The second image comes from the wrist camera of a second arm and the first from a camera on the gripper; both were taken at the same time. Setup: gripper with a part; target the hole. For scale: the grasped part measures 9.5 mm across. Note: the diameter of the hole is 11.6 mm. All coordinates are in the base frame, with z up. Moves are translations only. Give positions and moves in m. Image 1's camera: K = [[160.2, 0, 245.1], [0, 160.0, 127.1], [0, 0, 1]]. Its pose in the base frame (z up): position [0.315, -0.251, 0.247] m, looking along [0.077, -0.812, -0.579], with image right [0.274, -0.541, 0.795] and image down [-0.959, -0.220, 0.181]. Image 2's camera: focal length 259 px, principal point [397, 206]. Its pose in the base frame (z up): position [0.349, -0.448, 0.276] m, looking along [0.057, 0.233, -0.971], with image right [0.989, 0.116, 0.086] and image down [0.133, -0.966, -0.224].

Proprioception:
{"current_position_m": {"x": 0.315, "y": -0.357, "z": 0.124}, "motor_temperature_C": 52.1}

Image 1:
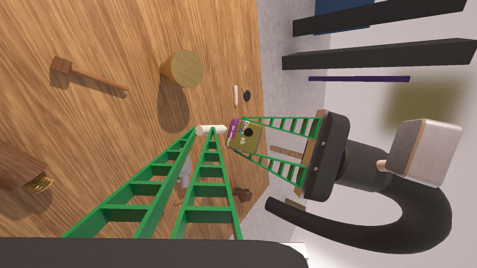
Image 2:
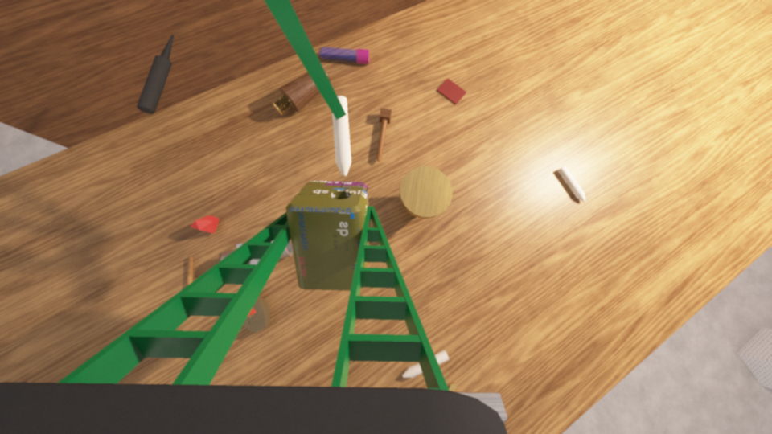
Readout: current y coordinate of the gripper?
-0.357
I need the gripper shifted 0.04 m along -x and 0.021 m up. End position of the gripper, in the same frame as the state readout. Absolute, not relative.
{"x": 0.275, "y": -0.357, "z": 0.145}
